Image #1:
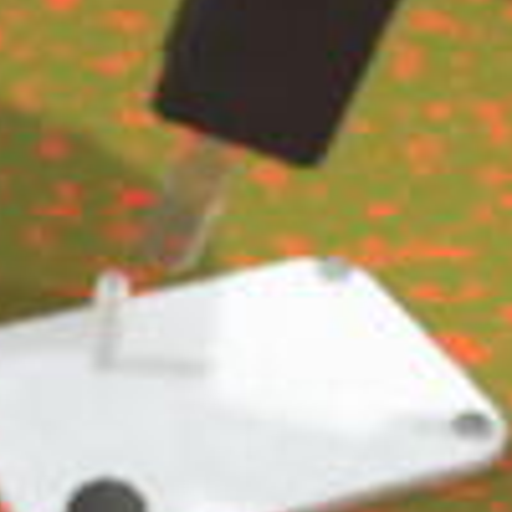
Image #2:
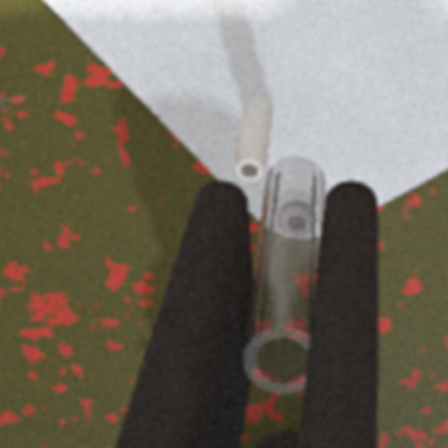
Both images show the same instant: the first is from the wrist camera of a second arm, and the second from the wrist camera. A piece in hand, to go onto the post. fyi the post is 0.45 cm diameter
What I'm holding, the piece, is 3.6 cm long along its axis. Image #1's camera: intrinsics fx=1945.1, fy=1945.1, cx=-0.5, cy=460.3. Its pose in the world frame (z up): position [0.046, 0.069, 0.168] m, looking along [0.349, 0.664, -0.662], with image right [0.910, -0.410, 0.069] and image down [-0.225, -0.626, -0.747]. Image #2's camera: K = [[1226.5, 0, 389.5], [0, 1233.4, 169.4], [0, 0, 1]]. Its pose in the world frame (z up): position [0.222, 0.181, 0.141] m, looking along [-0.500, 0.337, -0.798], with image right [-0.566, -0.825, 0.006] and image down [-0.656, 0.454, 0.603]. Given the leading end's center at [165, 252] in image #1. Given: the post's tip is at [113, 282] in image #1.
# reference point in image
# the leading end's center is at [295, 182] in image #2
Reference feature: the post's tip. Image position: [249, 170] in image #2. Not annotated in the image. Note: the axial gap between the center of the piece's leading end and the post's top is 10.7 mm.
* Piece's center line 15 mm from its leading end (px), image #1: [205, 159]
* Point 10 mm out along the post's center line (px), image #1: [122, 219]
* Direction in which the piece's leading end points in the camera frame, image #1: [-0.26, 0.68, 0.69]
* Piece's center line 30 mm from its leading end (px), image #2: [285, 322]
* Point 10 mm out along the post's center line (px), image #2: [242, 221]
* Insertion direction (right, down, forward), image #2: [-0.01, -0.60, 0.80]
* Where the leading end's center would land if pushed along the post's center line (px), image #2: [300, 129]
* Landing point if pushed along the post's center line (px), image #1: [155, 320]

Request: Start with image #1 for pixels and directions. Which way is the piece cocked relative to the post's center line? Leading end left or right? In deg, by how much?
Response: Left, 12 degrees

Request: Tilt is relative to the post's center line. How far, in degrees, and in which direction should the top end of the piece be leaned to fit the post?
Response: 12° to the left

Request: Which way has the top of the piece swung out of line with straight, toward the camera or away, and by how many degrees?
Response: Toward the camera, 2°

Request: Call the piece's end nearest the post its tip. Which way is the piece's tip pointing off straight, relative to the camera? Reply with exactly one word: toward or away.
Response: away

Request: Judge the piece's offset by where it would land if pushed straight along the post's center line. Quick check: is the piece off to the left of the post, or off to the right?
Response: It's off to the right.

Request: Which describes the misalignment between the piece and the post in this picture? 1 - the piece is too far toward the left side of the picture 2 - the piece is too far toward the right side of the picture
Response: 2

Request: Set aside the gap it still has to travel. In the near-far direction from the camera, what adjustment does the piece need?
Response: Move it farther from the camera.

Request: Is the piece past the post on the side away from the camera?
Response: No
